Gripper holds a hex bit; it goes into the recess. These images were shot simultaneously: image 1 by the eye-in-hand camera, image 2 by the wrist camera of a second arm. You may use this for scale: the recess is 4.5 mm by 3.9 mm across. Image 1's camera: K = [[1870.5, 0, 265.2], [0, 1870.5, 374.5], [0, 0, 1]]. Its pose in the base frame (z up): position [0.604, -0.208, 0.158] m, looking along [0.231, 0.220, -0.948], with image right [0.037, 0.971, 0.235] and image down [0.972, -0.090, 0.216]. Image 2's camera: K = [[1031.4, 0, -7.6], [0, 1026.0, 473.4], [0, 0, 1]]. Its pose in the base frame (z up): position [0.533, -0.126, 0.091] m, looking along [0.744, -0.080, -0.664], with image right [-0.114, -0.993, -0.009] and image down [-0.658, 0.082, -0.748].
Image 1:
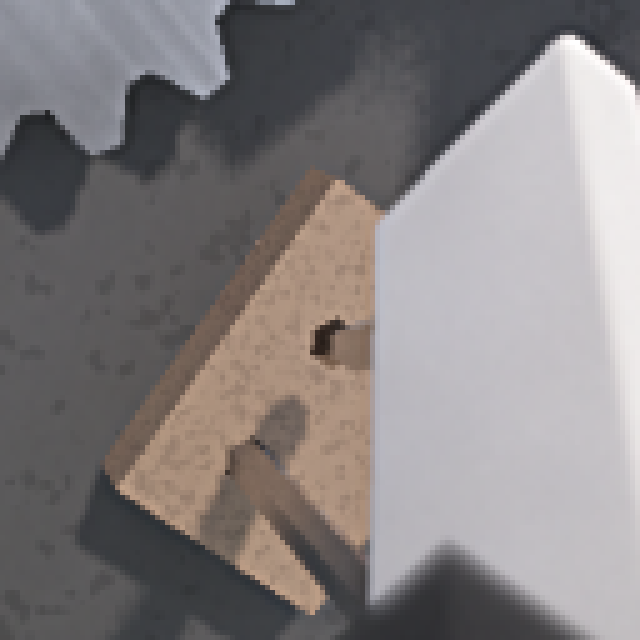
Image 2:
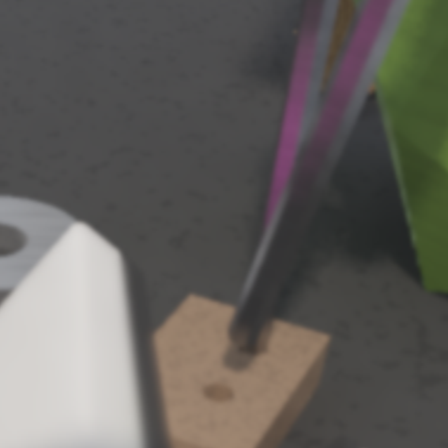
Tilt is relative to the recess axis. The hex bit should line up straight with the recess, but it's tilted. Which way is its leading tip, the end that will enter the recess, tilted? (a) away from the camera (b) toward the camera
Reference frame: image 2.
a
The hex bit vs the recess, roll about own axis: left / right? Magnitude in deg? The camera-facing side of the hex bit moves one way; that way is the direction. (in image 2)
0 degrees
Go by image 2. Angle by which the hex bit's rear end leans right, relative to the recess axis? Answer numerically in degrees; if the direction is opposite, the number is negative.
9
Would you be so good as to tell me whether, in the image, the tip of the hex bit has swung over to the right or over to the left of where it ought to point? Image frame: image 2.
It has swung 9° over to the left.
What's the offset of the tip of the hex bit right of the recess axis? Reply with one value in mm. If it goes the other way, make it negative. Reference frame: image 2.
1.7
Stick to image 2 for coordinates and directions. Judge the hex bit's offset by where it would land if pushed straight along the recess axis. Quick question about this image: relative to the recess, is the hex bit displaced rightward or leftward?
It's displaced rightward.
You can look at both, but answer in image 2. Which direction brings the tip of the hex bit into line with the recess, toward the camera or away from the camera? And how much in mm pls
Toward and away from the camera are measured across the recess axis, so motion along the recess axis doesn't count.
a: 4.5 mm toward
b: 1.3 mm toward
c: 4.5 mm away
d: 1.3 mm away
d
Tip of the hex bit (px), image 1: (354, 347)
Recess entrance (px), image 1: (334, 343)
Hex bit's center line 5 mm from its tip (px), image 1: (366, 344)
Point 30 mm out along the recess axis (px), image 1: (449, 430)
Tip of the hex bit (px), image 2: (241, 337)
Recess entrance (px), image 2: (218, 392)
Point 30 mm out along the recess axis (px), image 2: (254, 179)
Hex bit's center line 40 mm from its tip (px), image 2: (365, 44)
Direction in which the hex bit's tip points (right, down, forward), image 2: [-0.09, 0.57, 0.82]
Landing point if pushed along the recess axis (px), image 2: (229, 400)
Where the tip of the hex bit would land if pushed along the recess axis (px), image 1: (321, 323)
